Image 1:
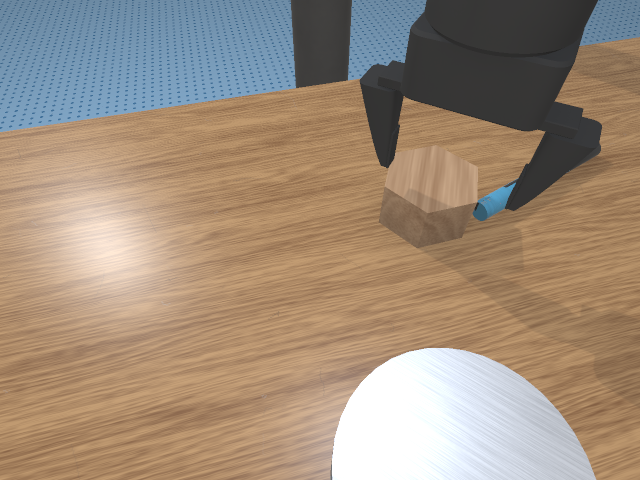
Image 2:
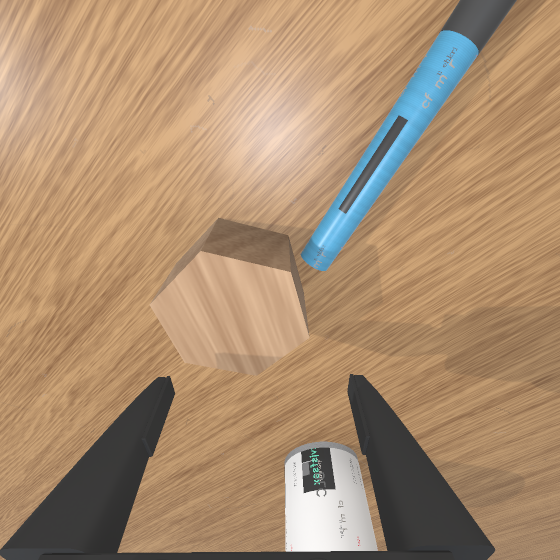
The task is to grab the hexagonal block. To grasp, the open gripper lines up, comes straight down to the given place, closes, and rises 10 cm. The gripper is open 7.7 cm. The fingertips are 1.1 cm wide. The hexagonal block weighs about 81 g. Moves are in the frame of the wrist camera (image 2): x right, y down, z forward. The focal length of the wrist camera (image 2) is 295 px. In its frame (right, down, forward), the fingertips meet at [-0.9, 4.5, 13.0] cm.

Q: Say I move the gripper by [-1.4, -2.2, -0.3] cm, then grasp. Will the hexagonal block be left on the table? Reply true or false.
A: true
